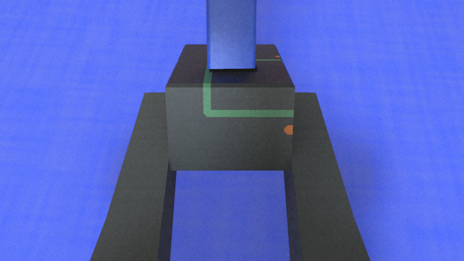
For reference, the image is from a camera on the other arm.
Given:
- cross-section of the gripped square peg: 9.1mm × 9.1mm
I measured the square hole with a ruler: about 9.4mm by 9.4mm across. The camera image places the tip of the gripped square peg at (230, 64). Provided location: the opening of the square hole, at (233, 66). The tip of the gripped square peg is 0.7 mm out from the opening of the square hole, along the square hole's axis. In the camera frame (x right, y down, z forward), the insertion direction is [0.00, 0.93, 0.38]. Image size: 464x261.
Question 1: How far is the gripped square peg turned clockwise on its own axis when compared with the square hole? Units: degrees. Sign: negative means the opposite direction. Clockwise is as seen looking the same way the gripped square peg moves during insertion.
-3

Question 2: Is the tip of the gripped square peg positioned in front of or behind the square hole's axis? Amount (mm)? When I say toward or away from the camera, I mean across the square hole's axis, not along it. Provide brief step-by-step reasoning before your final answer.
Leading end at (230, 64), square hole at (233, 66)
Gap along the axis ≈ 0.7 mm
Pushed straight in, it lands at (230, 67)
Its miss has a component of 1.5 px toward the viewer
Scale that way ≈ 1.24 px/mm
Offset = 1.5 / 1.24 = 1.2 mm
=> In front, 1.2 mm

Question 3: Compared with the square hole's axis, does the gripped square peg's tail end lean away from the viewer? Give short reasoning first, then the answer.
If it were straight, the gripped square peg would be seen about 76° from end-on
It's seen about 80° from end-on
Its tail end leans 80 - 76 = 4° away from the viewer, so its leading end points toward the viewer
=> Yes

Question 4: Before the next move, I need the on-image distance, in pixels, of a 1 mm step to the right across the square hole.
5.0

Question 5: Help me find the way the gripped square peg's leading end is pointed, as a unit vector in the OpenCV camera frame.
[0.00, 0.95, 0.31]
